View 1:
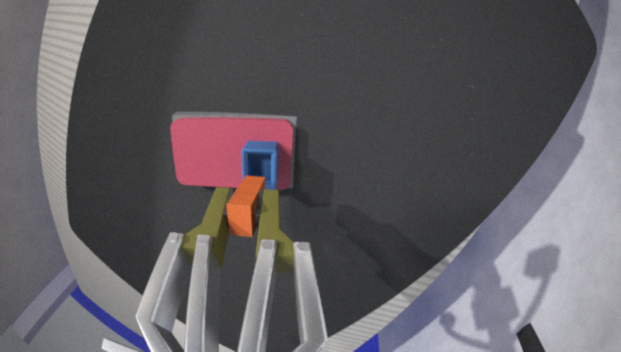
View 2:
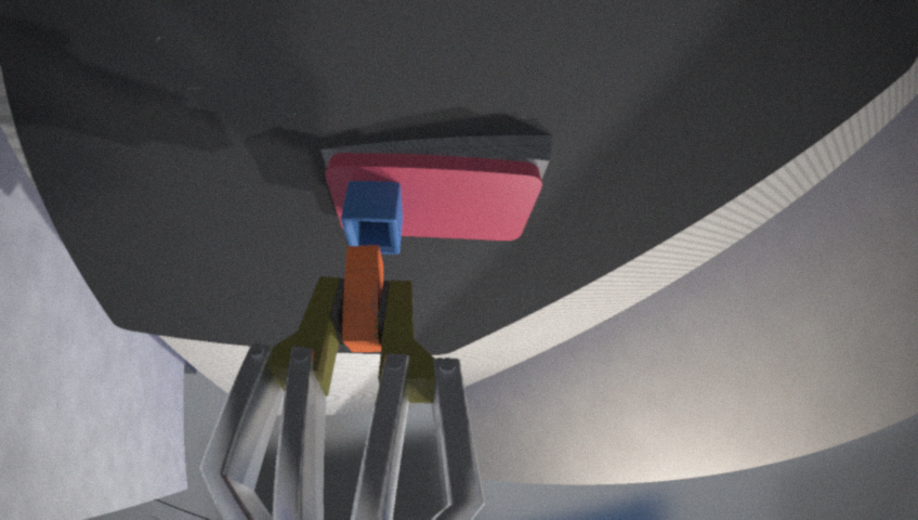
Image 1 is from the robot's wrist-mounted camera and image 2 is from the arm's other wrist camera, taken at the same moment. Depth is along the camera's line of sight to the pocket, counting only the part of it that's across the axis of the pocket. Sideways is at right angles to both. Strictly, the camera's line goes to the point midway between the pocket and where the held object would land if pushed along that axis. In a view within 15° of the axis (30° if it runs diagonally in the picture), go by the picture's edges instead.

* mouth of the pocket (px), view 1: (258, 170)
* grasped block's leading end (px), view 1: (255, 189)
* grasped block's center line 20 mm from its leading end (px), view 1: (247, 205)
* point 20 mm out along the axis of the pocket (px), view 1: (254, 184)
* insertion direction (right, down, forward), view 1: [-0.05, -0.41, 0.91]
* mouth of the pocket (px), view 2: (371, 237)
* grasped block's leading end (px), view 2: (365, 256)
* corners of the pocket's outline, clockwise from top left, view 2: (349, 223), (387, 224), (391, 250), (357, 249)
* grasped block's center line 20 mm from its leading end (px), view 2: (364, 305)
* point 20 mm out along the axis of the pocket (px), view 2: (365, 280)
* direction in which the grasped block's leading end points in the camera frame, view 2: [-0.08, -0.90, 0.43]
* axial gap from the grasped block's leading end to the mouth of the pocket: 12.9 mm
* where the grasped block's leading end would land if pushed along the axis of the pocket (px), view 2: (369, 228)
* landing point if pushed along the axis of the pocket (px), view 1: (258, 180)
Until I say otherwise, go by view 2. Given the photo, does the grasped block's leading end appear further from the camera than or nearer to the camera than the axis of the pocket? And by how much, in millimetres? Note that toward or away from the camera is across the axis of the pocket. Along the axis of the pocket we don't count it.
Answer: 7.2 mm nearer
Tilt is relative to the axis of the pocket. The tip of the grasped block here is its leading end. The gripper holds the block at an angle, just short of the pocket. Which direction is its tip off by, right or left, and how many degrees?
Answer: Left, 5 degrees
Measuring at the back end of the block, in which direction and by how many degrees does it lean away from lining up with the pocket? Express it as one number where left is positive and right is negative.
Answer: -5°
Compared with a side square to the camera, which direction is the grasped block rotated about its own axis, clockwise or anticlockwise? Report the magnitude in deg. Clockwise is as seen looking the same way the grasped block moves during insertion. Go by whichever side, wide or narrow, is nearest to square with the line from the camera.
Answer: 9° anticlockwise
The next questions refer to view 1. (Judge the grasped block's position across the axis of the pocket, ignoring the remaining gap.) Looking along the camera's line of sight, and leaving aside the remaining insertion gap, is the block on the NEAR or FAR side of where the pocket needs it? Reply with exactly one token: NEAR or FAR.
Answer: FAR
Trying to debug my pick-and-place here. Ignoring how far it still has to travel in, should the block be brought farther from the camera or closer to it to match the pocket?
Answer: Closer
